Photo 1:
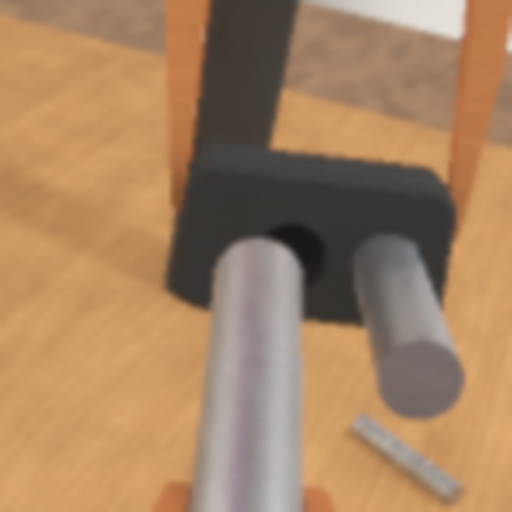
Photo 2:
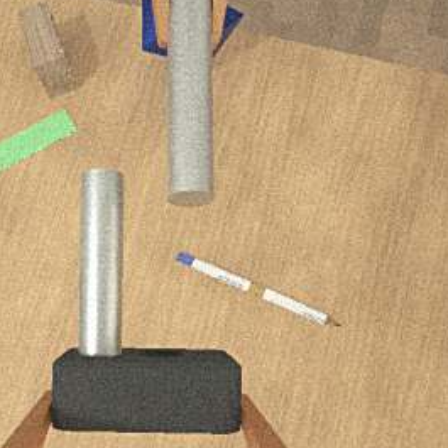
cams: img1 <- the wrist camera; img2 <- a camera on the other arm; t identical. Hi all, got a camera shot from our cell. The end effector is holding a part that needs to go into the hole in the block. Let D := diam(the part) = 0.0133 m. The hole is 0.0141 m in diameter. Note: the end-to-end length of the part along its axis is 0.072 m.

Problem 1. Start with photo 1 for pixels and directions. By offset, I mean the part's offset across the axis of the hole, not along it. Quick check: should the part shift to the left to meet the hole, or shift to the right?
It should shift to the right.
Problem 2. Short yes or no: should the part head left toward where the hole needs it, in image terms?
No
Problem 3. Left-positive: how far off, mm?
5.8 mm
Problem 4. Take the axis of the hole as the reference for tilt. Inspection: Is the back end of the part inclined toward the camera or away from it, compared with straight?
The back end is inclined 10° away from the camera.
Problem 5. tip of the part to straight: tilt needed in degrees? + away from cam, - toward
+10°
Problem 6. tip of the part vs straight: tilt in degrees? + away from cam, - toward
-10°
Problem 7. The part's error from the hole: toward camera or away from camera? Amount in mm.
Toward camera, 11.3 mm.
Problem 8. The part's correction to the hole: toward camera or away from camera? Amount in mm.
Away from camera, 11.3 mm.
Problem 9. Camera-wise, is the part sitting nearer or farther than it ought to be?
nearer
